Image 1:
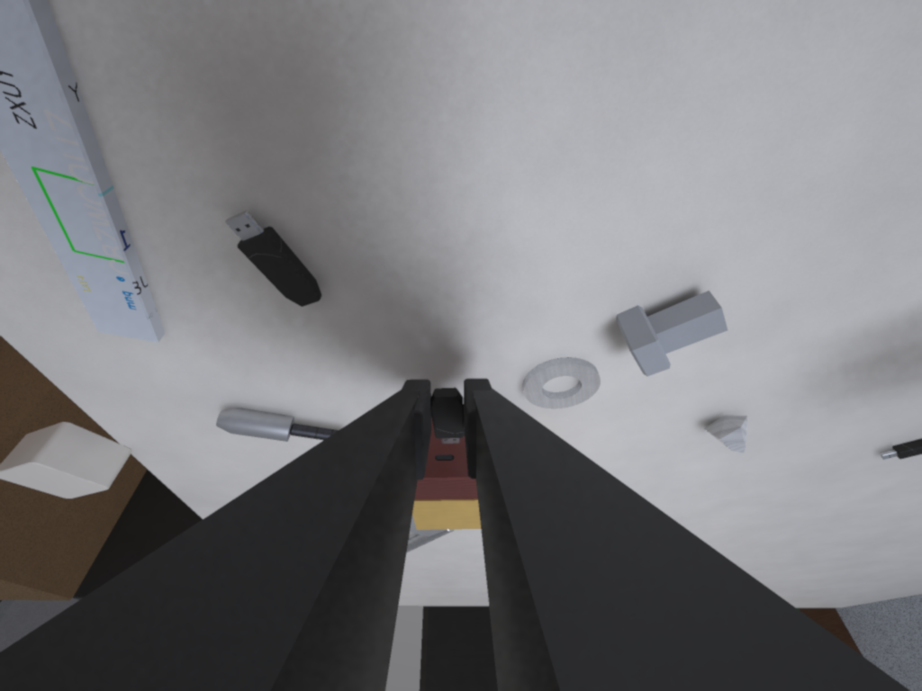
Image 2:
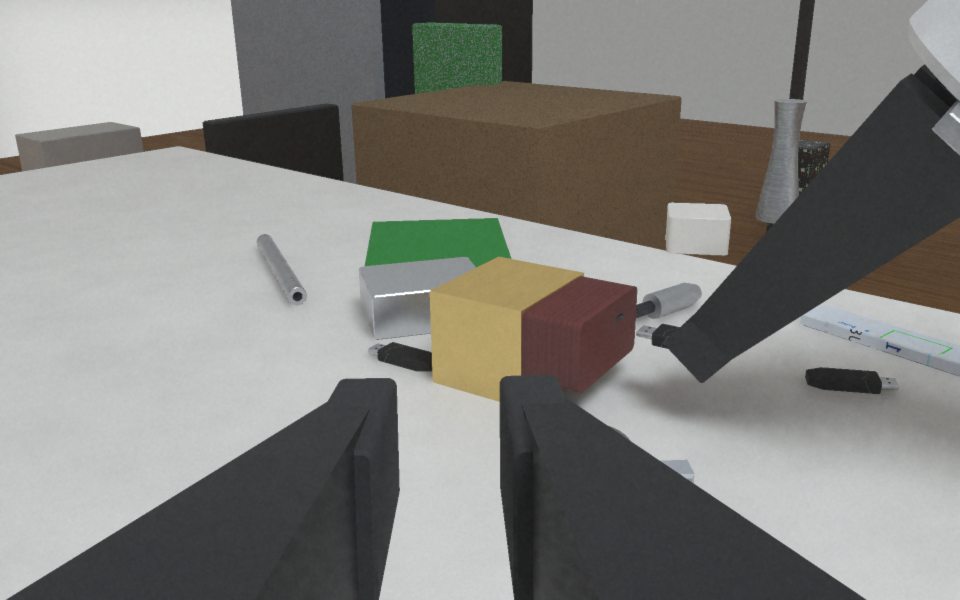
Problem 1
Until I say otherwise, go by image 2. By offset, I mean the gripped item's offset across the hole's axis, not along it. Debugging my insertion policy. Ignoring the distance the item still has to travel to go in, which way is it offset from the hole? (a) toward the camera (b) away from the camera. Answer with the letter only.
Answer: a

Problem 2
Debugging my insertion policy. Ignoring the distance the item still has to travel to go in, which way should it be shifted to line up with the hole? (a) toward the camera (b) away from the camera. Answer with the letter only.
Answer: b

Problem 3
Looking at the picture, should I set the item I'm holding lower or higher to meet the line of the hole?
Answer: higher

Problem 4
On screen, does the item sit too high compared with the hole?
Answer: No
